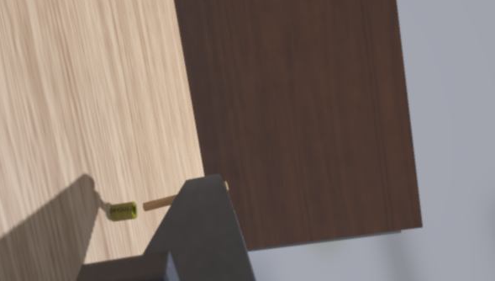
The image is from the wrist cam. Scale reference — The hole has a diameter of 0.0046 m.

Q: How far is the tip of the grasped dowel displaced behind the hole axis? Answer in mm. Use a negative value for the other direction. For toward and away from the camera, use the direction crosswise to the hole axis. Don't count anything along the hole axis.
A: 0.0
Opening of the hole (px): (134, 210)
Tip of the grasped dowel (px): (144, 207)
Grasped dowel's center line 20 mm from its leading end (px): (182, 197)
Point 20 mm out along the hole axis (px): (173, 204)
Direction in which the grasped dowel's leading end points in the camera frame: [-0.96, 0.26, 0.14]
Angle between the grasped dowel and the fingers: 90.0°
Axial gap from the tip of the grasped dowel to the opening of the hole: 5.2 mm
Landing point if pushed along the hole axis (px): (134, 208)
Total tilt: 6.2°
